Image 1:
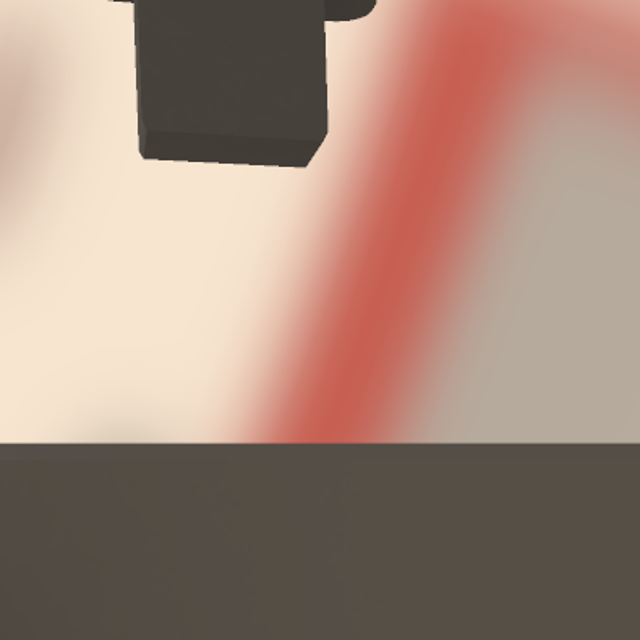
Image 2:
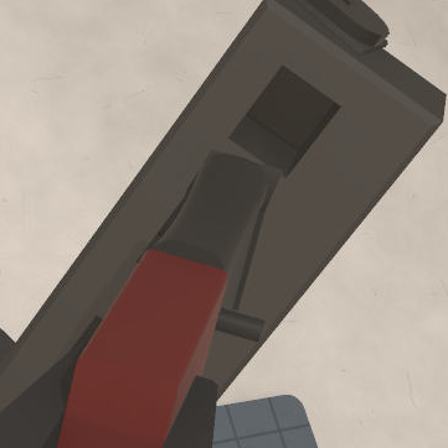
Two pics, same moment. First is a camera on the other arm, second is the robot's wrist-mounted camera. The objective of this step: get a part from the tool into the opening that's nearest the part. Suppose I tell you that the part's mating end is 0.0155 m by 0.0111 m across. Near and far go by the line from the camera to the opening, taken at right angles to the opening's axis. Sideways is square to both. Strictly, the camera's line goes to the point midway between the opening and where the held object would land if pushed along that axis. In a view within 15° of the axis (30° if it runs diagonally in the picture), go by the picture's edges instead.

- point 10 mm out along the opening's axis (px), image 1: [181, 334]
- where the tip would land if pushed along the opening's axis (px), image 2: [267, 142]
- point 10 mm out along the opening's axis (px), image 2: [274, 143]
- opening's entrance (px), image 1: [182, 444]
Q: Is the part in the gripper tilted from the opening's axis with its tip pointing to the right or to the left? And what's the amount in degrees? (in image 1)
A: right, 2°
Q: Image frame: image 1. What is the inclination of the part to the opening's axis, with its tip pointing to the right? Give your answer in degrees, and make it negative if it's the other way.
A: 2
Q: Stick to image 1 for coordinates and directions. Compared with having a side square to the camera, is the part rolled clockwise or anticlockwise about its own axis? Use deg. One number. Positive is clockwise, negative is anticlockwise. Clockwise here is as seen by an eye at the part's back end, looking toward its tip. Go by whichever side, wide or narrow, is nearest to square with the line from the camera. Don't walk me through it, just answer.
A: -6
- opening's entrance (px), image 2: [284, 122]
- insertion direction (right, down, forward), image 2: [0.09, -0.30, 0.95]
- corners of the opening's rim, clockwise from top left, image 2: [282, 64], [341, 106], [285, 178], [228, 137]
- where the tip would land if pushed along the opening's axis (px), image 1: [233, 444]
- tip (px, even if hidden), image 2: [236, 204]
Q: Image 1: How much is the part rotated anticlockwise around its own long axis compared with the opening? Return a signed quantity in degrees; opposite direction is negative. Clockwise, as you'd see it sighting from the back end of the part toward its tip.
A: 20
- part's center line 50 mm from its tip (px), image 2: [151, 373]
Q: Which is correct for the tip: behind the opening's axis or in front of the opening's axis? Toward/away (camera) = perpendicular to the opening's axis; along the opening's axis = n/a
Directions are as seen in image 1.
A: in front
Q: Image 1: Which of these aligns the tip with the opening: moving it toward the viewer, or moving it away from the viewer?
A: away
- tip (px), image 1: [231, 150]
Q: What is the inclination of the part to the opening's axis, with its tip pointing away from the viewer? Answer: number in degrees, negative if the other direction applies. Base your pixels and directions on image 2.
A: 2
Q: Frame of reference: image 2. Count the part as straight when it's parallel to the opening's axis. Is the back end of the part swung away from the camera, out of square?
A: No
